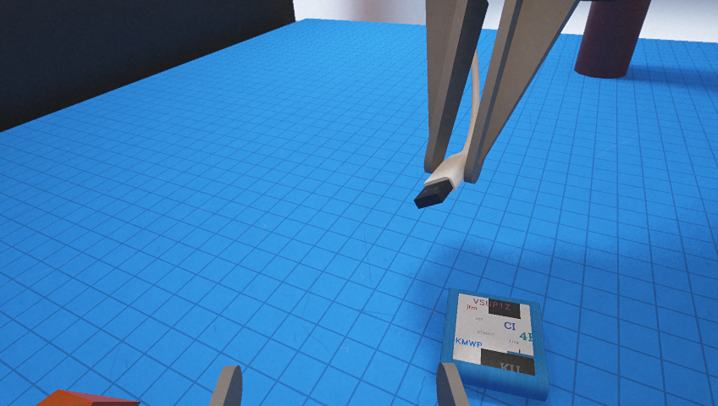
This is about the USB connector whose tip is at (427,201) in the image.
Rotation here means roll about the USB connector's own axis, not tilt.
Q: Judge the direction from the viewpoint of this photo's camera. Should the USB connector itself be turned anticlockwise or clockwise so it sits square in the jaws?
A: clockwise
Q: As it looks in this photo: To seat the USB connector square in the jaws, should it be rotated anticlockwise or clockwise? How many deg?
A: clockwise, 32°
